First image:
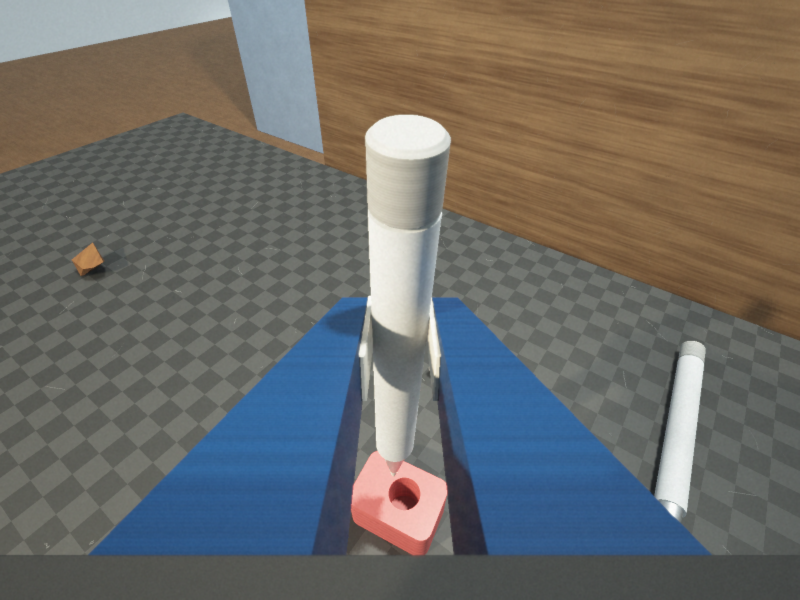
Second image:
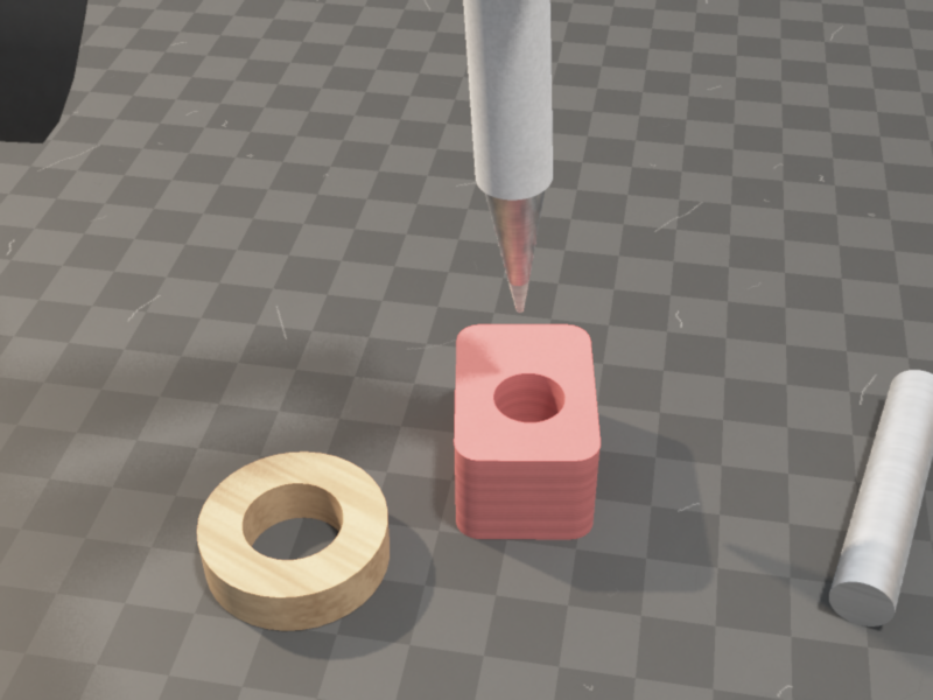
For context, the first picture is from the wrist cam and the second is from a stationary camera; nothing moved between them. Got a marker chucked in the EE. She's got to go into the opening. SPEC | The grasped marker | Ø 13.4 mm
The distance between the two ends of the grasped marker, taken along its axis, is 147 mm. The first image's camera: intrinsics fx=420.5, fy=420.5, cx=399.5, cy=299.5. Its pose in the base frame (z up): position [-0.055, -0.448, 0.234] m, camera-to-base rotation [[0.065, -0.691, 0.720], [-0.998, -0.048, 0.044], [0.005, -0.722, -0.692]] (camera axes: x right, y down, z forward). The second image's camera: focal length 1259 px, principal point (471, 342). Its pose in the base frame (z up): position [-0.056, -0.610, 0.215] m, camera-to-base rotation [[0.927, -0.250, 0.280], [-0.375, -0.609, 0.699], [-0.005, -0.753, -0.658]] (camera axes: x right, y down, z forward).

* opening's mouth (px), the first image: (404, 493)
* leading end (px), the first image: (393, 475)
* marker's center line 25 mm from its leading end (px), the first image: (394, 450)
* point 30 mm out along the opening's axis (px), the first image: (405, 463)
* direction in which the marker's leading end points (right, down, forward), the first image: [-0.03, 0.67, 0.74]
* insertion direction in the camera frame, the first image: [0.00, 0.72, 0.69]
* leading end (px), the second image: (520, 310)
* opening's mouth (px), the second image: (529, 397)
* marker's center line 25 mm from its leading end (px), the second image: (515, 206)
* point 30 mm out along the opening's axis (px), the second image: (533, 278)
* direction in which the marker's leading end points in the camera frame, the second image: [0.06, 0.72, 0.69]
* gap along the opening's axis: 19 mm
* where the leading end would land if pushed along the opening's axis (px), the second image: (518, 383)
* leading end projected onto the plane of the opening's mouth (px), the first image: (393, 493)
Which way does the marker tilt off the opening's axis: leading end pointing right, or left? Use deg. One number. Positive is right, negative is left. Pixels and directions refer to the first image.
-1
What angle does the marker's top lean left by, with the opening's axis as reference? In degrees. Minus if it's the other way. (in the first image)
-1
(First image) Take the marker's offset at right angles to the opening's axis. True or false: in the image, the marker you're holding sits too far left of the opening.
True
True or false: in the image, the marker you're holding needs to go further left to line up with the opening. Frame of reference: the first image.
False
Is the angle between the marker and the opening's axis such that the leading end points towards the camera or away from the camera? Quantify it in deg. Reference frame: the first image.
4 degrees away
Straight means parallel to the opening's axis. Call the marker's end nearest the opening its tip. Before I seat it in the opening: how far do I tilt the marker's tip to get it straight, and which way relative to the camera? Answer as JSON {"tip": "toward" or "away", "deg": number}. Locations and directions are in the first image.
{"tip": "toward", "deg": 4}
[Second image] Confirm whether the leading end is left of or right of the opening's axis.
left
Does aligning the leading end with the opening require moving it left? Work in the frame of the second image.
no
